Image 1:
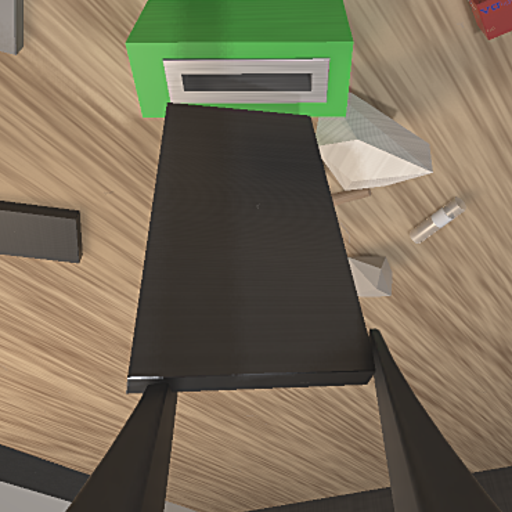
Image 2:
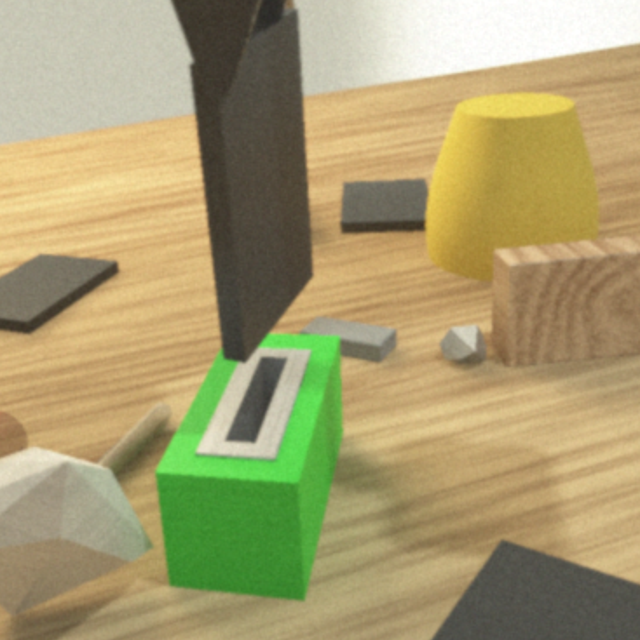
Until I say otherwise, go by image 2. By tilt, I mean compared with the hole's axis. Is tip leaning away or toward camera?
away
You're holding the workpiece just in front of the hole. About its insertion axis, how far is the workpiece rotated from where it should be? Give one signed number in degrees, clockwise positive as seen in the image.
+12.8°
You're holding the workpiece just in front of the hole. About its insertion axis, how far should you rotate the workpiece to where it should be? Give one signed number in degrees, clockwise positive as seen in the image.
-12.8°
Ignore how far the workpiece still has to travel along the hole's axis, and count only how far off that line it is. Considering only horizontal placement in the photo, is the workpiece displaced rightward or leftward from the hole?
It's displaced rightward.
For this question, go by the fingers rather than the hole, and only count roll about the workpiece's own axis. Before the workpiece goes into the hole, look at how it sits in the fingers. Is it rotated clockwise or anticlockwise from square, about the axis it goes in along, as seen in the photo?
It's rotated clockwise from square.
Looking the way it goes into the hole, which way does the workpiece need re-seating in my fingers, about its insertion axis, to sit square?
Counterclockwise
